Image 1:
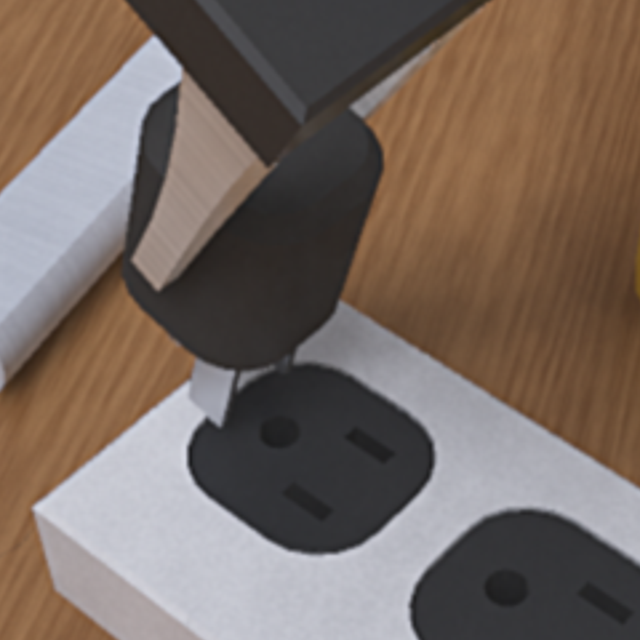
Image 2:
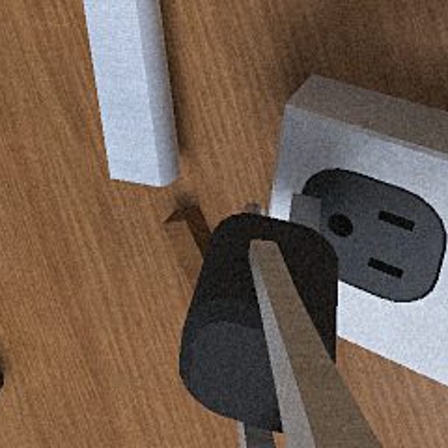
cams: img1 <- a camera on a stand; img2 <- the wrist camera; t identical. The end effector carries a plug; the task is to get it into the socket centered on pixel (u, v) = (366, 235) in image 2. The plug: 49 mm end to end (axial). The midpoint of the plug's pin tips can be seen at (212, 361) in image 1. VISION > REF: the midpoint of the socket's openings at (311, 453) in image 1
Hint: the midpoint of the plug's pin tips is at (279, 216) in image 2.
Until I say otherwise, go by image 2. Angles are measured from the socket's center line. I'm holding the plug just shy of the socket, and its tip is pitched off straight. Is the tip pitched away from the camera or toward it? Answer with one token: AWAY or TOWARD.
AWAY
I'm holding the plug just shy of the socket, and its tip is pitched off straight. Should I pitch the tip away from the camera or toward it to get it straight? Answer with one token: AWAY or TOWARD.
TOWARD
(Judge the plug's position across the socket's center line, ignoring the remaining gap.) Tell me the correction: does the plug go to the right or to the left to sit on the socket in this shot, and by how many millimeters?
To the right, 17.6 millimeters
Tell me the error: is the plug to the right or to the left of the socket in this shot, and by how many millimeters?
To the left, 17.6 millimeters
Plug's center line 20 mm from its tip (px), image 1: (232, 277)
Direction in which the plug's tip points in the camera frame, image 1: [-0.21, 0.48, 0.85]
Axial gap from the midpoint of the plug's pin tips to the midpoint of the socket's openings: 5.6 mm
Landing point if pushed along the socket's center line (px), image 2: (288, 204)
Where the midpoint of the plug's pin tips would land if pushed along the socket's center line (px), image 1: (216, 387)
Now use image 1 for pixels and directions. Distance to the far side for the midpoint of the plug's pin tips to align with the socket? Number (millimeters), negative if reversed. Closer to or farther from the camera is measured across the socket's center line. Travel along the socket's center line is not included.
-13.5
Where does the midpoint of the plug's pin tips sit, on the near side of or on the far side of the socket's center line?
Far side
